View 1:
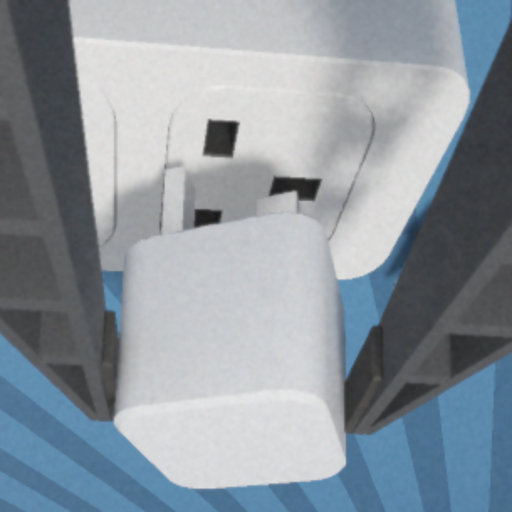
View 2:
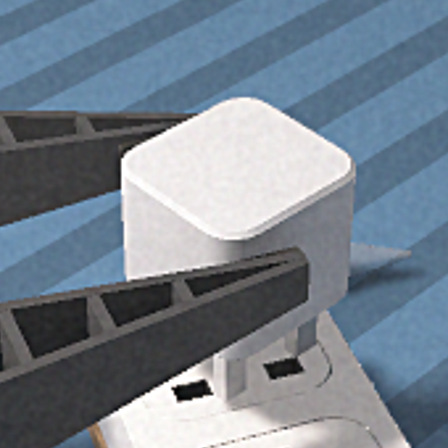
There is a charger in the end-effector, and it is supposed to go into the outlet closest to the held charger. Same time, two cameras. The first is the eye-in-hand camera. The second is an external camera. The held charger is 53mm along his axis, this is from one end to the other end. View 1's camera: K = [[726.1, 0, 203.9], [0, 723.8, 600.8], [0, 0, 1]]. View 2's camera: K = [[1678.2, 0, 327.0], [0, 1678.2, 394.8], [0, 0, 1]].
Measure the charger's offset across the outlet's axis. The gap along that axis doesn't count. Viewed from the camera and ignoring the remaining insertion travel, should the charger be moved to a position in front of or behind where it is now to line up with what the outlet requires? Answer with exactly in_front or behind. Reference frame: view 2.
behind
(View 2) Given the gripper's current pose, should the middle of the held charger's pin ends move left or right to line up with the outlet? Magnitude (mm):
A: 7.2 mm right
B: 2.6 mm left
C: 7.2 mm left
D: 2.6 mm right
B
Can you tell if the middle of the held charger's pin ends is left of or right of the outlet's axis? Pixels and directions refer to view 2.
right
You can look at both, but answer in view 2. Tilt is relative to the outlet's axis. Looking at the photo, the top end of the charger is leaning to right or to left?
right
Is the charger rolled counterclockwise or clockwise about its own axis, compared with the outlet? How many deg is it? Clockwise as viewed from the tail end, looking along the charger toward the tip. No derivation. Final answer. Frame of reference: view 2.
counterclockwise, 25.2°
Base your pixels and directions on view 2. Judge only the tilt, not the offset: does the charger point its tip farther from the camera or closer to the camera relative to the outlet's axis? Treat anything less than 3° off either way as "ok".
farther
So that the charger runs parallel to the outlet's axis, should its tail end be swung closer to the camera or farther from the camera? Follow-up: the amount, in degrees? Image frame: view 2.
farther, 3.8°
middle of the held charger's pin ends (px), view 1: x=242, y=207
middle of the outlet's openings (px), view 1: x=258, y=187
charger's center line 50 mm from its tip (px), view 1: x=236, y=435
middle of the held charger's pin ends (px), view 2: x=236, y=349
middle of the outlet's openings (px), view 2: x=225, y=354
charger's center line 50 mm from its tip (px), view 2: x=238, y=173
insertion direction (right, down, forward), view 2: [0.02, 0.76, 0.65]
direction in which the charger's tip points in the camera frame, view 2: [-0.05, 0.72, 0.69]
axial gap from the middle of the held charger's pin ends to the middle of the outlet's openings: 3.4 mm
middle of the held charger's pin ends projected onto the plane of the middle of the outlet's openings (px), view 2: x=237, y=361
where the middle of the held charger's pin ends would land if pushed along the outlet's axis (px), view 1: x=241, y=193
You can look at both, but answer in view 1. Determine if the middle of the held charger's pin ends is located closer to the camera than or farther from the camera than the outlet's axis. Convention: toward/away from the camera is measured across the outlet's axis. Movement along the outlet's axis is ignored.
farther
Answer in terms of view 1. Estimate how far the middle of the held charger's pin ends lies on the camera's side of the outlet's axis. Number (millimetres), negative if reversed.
-1.0
